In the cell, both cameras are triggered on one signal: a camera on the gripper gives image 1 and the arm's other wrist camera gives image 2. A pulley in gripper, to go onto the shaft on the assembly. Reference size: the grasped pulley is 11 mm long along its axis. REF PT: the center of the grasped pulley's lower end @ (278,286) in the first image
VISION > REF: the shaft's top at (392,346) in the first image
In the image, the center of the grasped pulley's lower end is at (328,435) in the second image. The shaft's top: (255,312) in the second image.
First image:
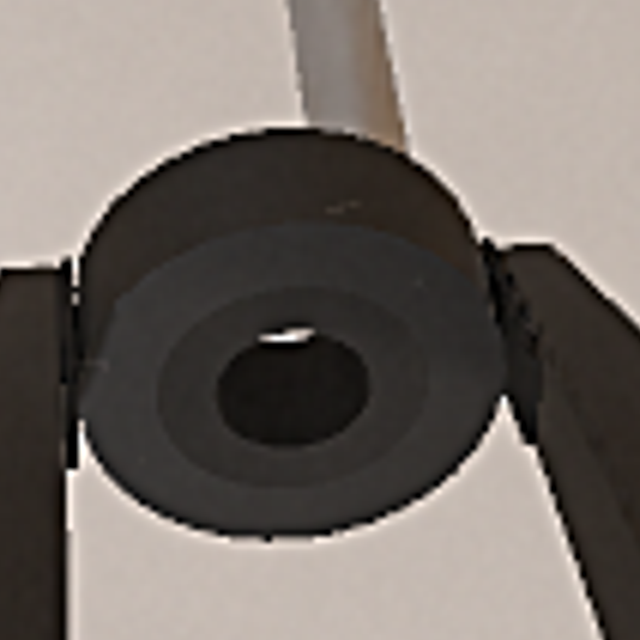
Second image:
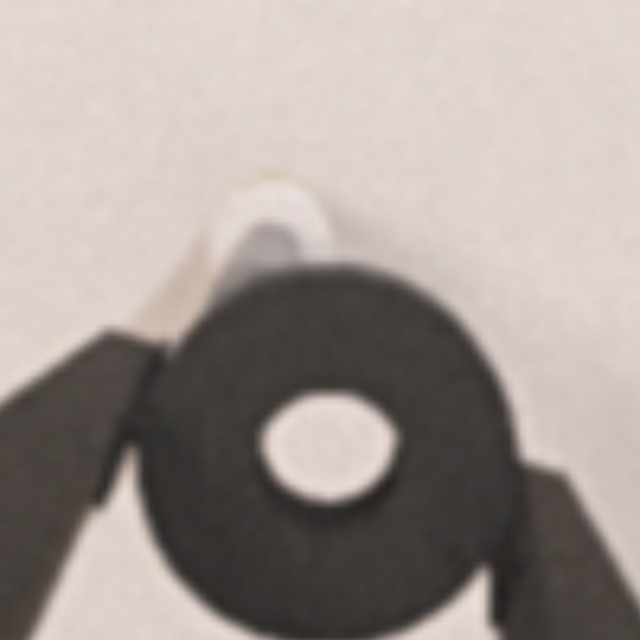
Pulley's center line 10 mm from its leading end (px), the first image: (292,385)
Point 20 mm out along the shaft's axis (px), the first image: (428,555)
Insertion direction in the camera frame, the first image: [-0.09, -0.66, 0.75]
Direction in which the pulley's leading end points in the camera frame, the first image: [-0.10, -0.65, 0.76]
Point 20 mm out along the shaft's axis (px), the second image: (247,346)
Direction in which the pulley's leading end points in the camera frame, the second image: [-0.08, -0.13, 0.99]
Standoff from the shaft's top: 0.002 m
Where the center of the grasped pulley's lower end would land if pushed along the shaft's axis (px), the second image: (328,431)
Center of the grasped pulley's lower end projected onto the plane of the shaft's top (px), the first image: (276,272)
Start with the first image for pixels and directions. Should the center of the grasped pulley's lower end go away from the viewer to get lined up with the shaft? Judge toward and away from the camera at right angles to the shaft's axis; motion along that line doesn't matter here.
Yes
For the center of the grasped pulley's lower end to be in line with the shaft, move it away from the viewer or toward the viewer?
Away
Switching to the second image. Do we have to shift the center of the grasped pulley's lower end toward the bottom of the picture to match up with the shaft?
No
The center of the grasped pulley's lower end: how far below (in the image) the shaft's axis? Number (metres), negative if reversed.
0.010
